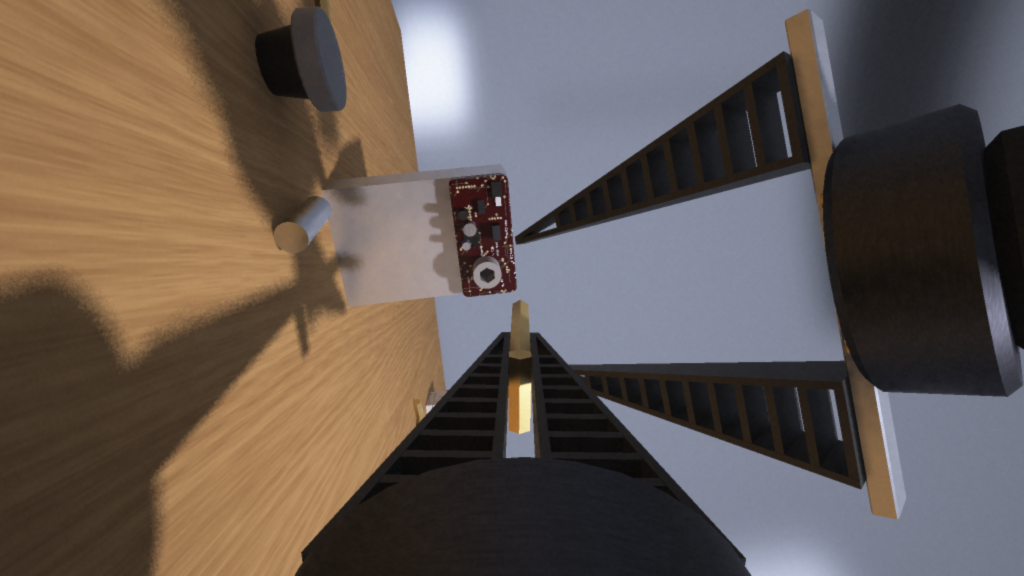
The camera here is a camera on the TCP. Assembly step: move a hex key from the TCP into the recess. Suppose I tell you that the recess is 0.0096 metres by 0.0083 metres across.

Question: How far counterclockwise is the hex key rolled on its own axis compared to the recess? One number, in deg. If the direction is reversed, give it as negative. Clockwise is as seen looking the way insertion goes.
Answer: -5

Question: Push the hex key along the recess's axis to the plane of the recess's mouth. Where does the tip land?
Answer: (509, 272)

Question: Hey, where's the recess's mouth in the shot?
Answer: (487, 275)

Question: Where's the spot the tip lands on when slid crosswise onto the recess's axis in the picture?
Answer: (493, 311)

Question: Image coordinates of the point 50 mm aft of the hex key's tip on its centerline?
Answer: (520, 347)

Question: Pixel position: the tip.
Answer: (520, 307)

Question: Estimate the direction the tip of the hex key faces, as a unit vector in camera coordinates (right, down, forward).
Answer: [0.02, -0.26, 0.97]

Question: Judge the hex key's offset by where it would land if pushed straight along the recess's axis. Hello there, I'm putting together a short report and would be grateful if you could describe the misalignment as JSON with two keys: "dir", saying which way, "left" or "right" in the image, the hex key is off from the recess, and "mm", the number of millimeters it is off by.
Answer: {"dir": "right", "mm": 12.7}

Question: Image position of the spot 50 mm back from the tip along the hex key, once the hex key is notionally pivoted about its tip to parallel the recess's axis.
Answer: (536, 361)

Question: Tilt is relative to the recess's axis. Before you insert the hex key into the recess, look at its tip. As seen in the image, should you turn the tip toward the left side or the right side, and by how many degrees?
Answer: The left side, 6 degrees

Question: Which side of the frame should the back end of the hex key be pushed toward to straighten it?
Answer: Right

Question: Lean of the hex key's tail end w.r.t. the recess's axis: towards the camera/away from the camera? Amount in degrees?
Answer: towards, 8°
